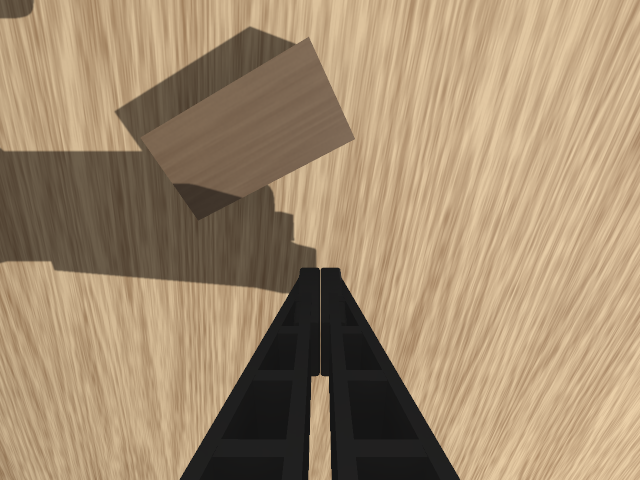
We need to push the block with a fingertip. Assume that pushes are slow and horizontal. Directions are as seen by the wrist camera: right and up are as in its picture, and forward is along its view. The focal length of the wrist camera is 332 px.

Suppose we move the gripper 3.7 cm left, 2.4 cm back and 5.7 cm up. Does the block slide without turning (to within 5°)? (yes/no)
no

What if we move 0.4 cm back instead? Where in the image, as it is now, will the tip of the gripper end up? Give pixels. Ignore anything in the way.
[320, 293]
